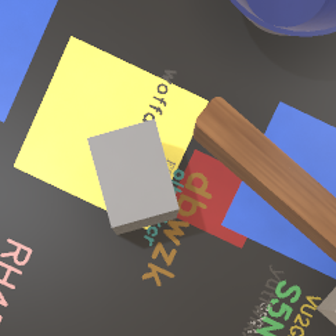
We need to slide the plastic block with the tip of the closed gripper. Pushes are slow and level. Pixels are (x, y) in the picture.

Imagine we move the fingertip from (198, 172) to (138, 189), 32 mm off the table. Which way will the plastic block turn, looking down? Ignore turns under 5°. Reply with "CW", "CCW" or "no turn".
CW
